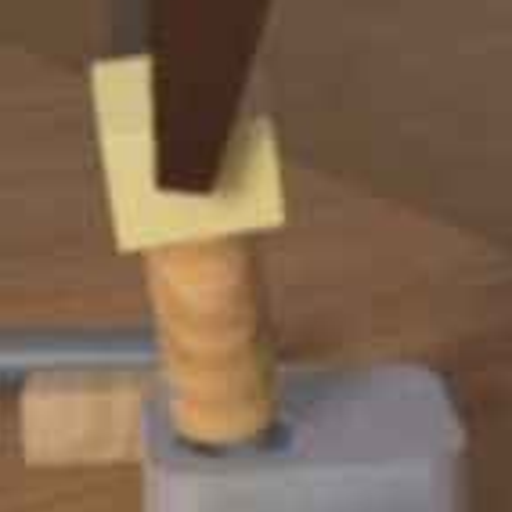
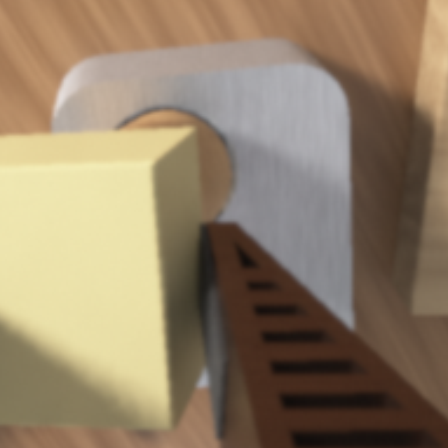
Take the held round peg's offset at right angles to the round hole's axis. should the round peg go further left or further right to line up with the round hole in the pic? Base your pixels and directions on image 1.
further right
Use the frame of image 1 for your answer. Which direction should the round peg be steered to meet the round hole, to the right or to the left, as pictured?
It should be steered to the right.
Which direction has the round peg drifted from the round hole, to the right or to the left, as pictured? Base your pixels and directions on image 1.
It has drifted to the left.
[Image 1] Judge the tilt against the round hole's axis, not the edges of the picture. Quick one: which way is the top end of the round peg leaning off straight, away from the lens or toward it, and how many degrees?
Toward the lens, 14.9°
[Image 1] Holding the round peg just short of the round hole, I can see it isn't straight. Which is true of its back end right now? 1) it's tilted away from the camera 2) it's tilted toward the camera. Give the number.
2
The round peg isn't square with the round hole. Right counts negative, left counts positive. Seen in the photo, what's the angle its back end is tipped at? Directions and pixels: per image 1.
5.5°
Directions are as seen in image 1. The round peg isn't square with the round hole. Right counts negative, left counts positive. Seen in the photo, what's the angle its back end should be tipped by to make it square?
-5.5°
